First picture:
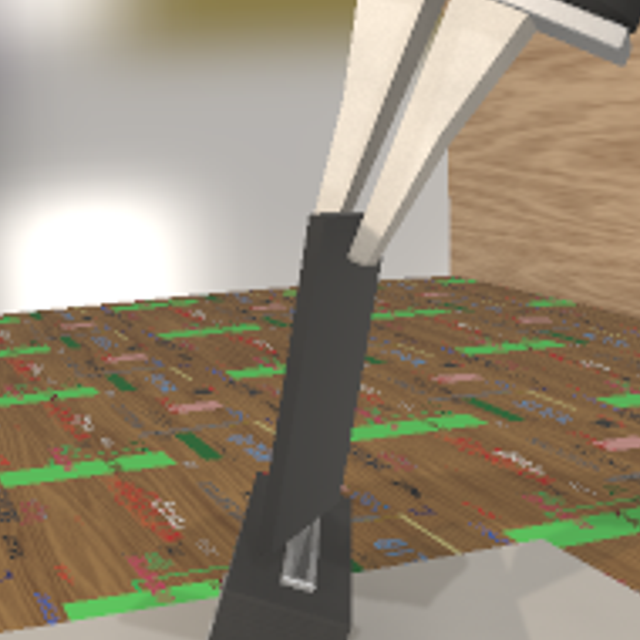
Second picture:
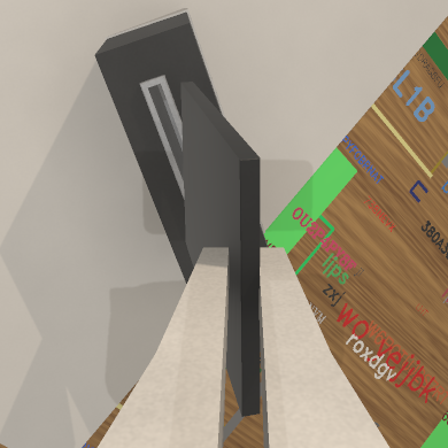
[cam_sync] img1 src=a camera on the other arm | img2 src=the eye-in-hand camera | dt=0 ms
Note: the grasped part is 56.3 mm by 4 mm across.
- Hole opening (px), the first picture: [304, 539]
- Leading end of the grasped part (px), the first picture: [300, 525]
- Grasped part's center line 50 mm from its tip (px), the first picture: [330, 349]
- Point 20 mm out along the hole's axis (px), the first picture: [324, 473]
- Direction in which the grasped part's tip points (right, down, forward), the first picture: [-0.13, 0.94, 0.33]
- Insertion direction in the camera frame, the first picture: [-0.25, 0.91, 0.34]
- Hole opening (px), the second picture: [183, 162]
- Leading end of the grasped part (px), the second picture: [189, 164]
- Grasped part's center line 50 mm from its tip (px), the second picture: [216, 222]
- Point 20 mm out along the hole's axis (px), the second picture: [184, 184]
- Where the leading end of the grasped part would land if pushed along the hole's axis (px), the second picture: [188, 160]
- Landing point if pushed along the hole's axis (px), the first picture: [297, 537]
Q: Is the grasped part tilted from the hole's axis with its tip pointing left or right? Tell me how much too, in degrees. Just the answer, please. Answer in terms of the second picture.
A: Left, 7°
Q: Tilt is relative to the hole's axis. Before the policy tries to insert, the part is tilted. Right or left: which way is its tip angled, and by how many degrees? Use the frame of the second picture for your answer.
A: Left, 7 degrees
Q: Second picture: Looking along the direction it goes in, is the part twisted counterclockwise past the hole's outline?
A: No.
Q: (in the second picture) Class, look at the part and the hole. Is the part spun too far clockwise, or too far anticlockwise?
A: clockwise
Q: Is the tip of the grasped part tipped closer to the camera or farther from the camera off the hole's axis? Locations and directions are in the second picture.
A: Farther
